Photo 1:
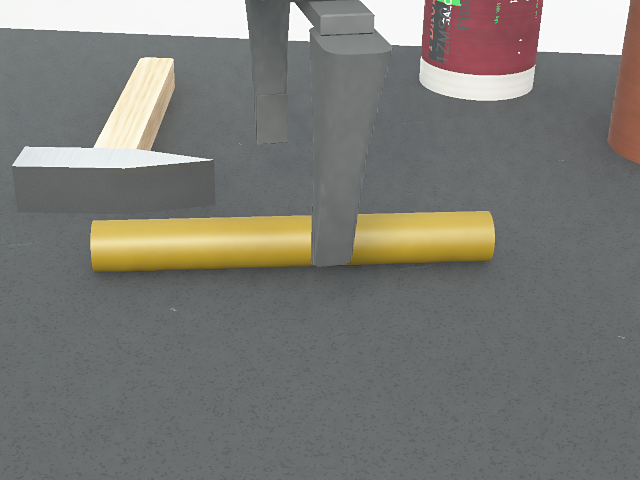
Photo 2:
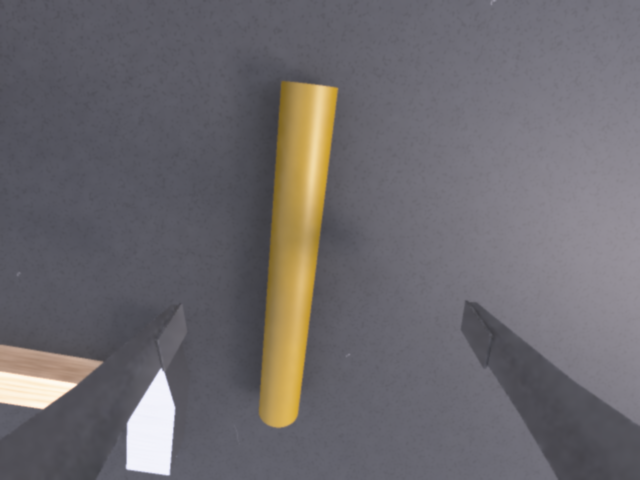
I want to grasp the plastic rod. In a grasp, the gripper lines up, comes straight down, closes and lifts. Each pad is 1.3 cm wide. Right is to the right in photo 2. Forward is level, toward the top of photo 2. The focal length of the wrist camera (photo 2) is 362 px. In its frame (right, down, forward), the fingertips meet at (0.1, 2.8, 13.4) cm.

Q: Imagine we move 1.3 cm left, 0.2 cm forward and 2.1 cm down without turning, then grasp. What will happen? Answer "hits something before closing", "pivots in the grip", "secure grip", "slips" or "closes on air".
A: slips

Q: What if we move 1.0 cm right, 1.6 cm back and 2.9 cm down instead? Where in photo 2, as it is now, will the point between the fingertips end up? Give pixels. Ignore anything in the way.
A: (345, 310)

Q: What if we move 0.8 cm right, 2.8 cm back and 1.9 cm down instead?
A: (340, 344)

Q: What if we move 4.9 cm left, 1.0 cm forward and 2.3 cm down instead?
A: (207, 263)
